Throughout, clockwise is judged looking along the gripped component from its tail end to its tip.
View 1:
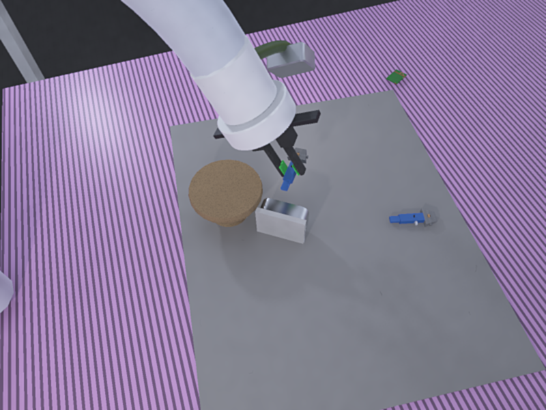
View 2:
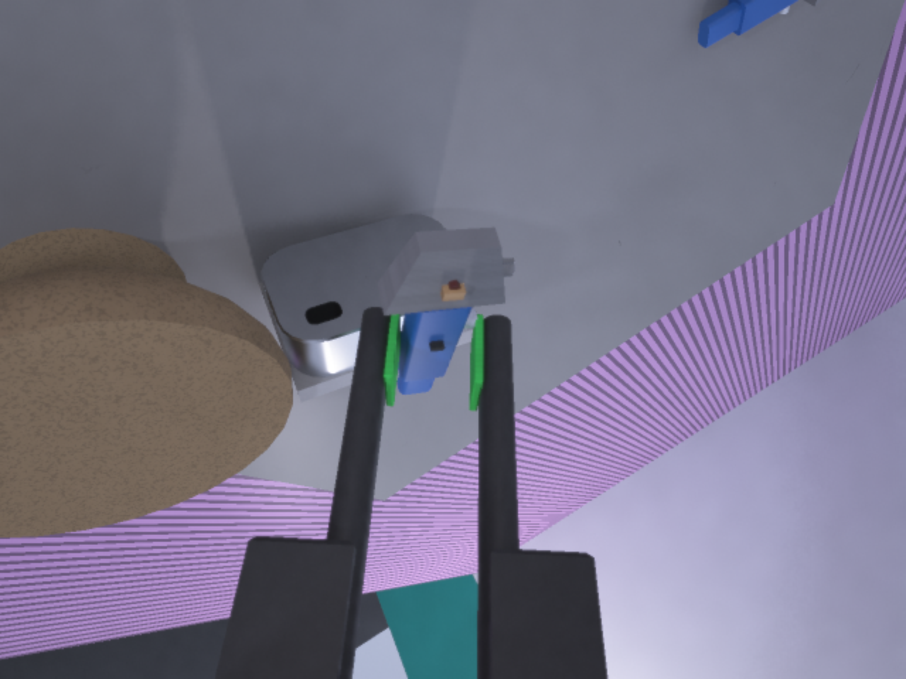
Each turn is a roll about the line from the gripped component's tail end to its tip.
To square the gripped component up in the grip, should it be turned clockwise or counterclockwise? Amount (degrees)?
16 degrees clockwise
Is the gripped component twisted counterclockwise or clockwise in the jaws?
Counterclockwise
